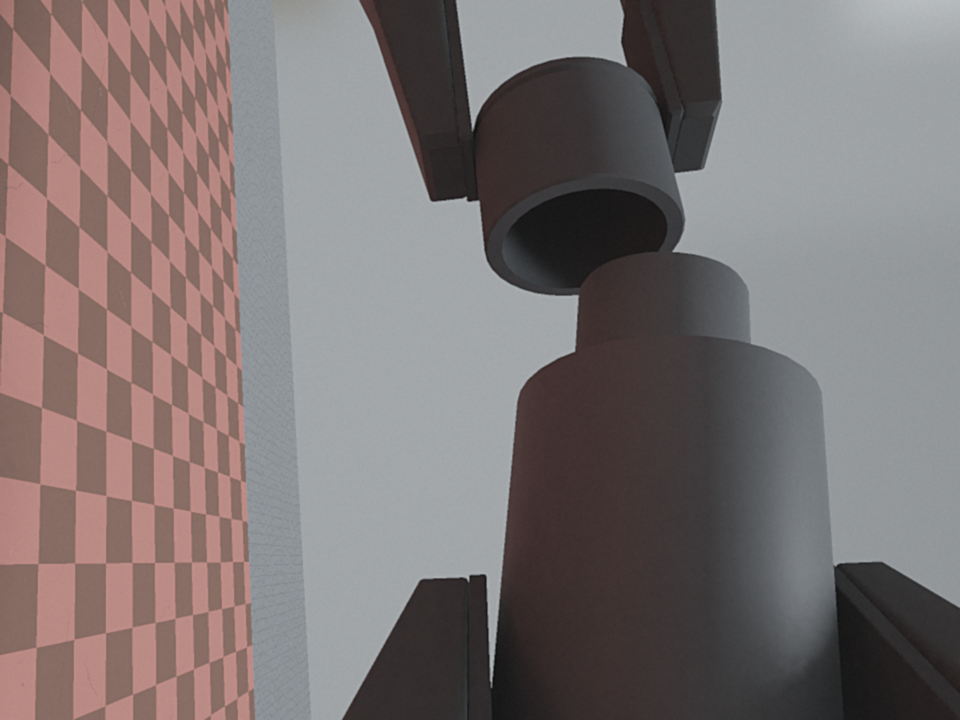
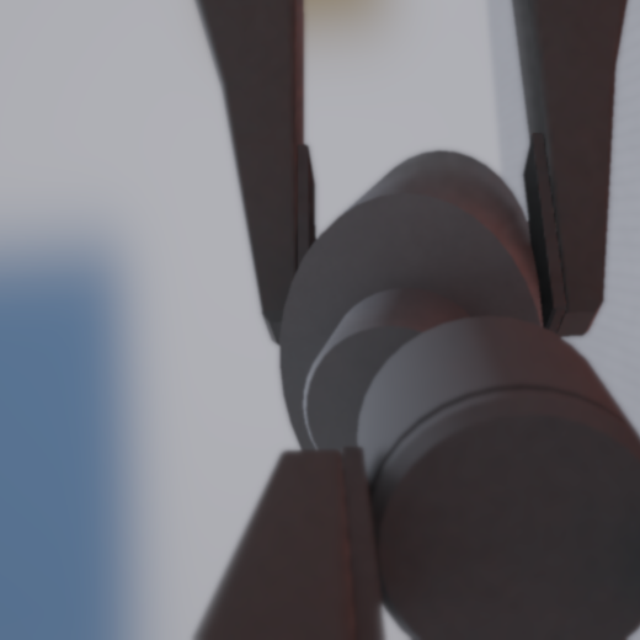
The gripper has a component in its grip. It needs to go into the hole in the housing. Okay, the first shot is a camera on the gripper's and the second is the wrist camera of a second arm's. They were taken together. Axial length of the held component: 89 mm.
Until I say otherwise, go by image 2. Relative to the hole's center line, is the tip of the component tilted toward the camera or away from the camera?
toward
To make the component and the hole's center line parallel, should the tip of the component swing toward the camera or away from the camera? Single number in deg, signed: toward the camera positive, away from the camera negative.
-7.0
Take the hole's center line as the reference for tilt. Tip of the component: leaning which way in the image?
Left
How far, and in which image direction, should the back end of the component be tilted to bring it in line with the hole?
9.4° to the left
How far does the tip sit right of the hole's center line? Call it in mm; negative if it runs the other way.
-10
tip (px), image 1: (661, 292)
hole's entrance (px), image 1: (584, 243)
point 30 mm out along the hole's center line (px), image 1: (615, 424)
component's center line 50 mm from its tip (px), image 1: (656, 649)
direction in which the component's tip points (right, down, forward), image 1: [0.10, -0.92, 0.39]
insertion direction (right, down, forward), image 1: [-0.08, -0.88, 0.47]
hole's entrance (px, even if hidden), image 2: (484, 435)
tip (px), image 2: (393, 413)
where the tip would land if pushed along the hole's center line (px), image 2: (398, 446)
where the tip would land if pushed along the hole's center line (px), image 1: (650, 241)
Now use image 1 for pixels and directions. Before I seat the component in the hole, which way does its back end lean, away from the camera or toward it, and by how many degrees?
Away from the camera, by 2.3 degrees.
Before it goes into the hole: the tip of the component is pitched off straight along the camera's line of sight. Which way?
Toward the lens
